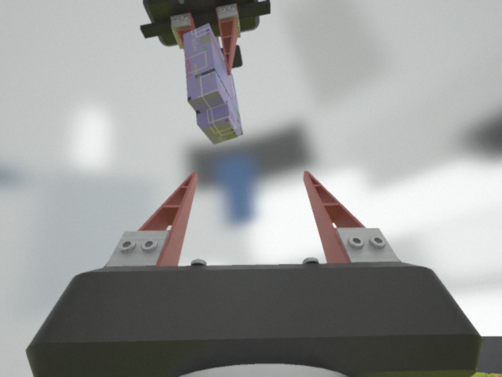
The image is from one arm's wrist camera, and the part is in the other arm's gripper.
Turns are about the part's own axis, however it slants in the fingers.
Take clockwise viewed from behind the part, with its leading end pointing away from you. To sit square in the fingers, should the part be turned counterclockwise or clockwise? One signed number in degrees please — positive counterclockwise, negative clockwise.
12
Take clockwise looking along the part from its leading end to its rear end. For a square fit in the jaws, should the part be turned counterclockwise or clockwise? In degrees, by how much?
Clockwise, 12°
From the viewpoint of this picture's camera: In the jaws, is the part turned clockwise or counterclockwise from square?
Counterclockwise
